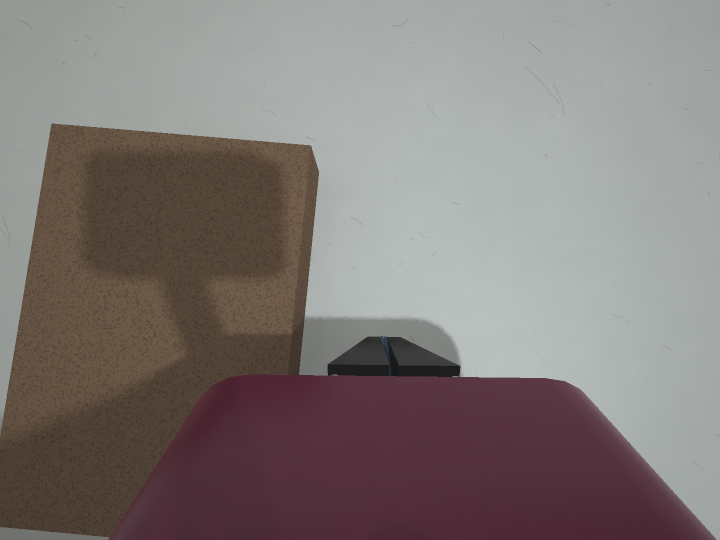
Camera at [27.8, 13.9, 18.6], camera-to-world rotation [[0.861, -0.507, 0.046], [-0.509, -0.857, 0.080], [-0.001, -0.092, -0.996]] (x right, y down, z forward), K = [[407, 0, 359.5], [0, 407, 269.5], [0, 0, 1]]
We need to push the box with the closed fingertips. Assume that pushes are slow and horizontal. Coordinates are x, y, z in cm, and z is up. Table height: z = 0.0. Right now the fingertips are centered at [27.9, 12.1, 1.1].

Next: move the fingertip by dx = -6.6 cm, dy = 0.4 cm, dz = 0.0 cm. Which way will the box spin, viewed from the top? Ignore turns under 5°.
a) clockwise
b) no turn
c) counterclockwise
a

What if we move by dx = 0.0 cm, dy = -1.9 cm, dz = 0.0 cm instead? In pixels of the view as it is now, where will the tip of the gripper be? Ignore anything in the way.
[406, 381]

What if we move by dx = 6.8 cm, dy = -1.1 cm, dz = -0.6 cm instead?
[525, 285]

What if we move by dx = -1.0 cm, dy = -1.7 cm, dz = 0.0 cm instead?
[384, 390]

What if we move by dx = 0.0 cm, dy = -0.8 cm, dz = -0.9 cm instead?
[392, 358]
